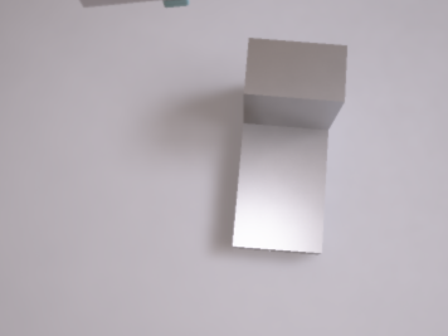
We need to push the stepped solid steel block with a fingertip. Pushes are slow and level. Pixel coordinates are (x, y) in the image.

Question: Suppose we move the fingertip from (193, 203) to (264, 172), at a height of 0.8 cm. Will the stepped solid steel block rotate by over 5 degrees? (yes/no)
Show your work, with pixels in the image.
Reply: In the image, it goes mostly right.
The center of mass is at (286, 129). Projected to the push's height, it's at (284, 136).
The push's line passes below the center of mass.
Pushing right, below the center of mass, turns it counterclockwise.
Answer: yes
